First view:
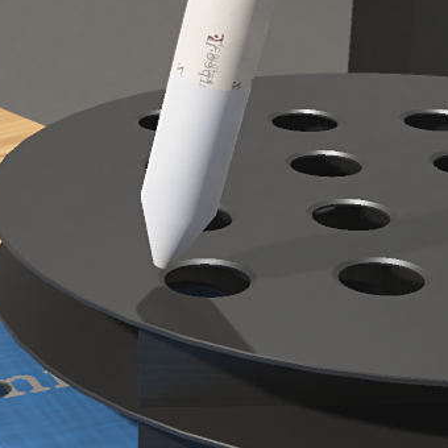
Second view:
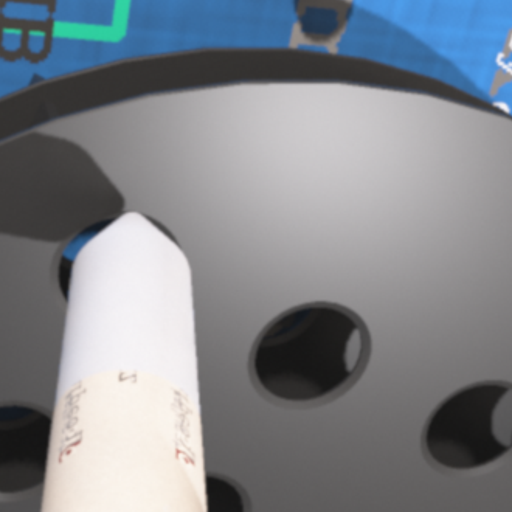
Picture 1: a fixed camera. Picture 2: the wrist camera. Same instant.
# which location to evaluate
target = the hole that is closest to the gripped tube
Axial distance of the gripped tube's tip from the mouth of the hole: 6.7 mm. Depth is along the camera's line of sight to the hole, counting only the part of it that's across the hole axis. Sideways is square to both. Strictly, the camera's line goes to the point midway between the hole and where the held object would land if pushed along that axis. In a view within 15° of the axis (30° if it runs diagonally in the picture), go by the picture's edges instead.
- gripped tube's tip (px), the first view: [162, 264]
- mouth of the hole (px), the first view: [207, 277]
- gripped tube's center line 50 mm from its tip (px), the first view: [203, 109]
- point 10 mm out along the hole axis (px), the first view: [208, 246]
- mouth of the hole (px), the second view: [117, 273]
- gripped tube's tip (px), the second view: [132, 224]
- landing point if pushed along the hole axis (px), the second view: [126, 211]
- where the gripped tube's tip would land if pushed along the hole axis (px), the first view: [162, 284]
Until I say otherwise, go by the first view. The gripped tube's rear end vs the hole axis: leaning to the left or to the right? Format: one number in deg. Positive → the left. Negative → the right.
-12
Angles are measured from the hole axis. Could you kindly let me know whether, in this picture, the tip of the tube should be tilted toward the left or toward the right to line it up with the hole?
The tip should be tilted toward the right.
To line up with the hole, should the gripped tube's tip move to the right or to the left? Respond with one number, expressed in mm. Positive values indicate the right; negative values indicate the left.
+13.4
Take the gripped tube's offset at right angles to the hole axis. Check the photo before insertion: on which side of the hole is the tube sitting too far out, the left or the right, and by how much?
The left, 13.4 mm
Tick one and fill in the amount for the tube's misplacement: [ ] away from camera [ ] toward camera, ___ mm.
Toward camera, 6.6 mm
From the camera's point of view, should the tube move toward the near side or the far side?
Toward the far side.
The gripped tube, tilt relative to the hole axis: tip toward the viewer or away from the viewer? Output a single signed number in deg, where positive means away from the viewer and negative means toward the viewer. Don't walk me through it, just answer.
+5
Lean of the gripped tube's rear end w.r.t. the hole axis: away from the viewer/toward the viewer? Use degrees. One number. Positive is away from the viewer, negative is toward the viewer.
-5
